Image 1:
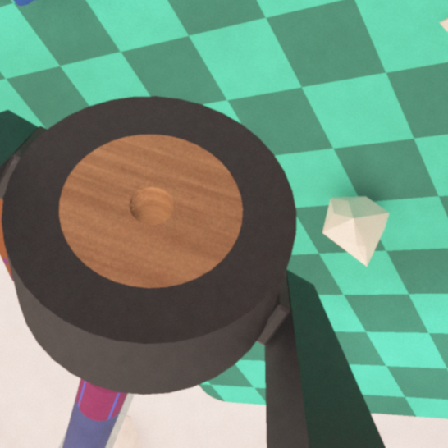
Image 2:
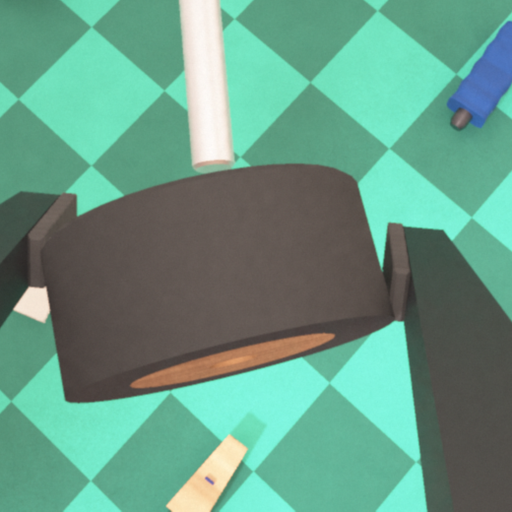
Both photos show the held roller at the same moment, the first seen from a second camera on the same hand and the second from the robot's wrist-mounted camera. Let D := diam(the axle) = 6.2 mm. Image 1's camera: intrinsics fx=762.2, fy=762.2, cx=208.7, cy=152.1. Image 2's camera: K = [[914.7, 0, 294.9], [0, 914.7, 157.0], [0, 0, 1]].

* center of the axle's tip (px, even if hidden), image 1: (149, 253)
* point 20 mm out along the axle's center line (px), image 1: (169, 193)
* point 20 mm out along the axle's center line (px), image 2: (225, 306)
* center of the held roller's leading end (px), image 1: (148, 269)
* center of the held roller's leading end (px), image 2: (202, 220)
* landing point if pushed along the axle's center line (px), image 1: (140, 293)
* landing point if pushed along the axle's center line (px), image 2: (197, 155)
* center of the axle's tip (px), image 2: (213, 168)
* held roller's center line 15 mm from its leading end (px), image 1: (151, 220)
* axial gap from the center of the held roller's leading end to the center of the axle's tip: 9 mm
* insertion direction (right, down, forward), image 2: [-0.11, -0.96, 0.26]
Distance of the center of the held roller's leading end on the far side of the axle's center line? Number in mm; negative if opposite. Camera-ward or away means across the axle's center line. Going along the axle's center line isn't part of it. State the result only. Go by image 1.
-8
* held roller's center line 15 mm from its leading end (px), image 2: (227, 329)
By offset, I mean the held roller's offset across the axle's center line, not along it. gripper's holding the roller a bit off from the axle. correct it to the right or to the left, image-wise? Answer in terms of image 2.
to the right
